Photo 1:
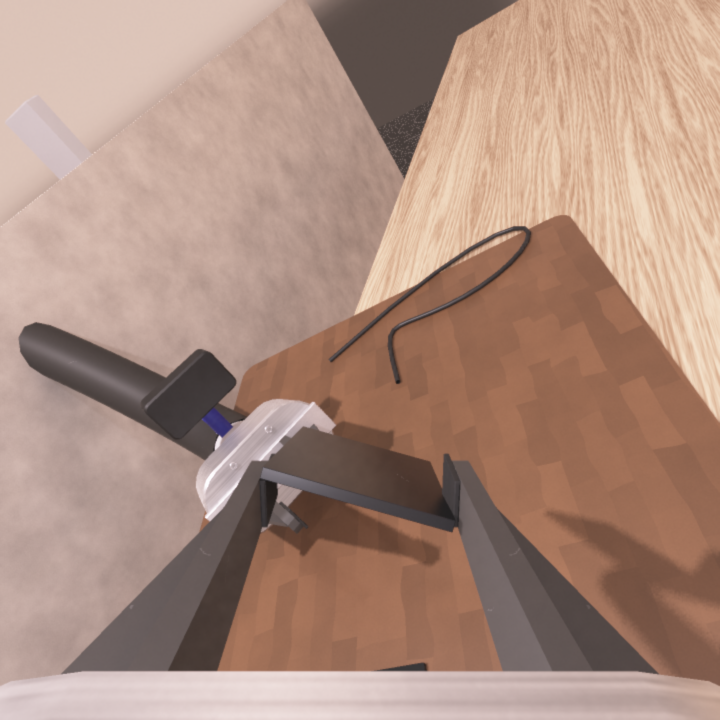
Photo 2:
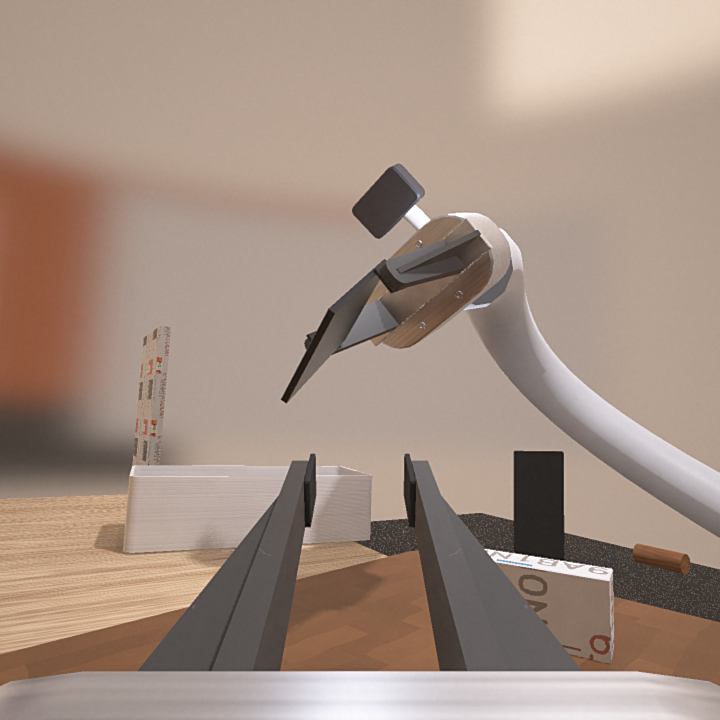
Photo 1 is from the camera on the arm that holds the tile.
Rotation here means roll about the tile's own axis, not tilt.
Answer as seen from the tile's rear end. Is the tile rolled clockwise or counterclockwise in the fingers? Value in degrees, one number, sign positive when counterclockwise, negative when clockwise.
-15
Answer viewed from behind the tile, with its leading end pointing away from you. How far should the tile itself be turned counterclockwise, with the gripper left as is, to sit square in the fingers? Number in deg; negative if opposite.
15
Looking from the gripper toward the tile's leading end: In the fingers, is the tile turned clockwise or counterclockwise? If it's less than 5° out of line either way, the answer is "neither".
Clockwise
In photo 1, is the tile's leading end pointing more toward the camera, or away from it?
Away
